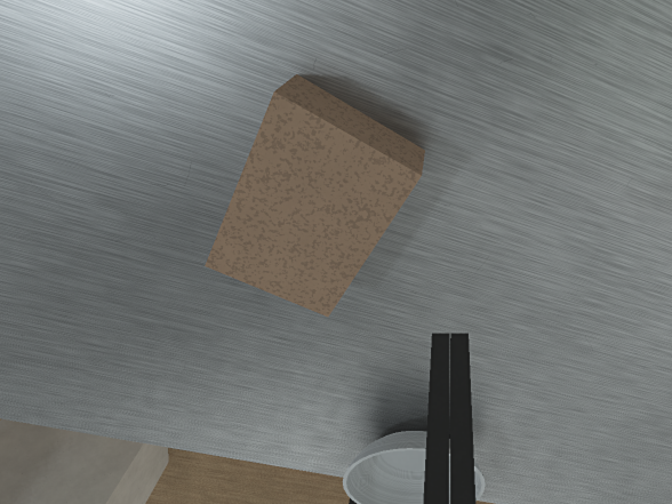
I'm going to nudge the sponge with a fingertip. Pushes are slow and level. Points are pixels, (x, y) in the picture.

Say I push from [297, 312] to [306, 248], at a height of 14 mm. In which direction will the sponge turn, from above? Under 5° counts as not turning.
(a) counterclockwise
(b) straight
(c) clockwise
b
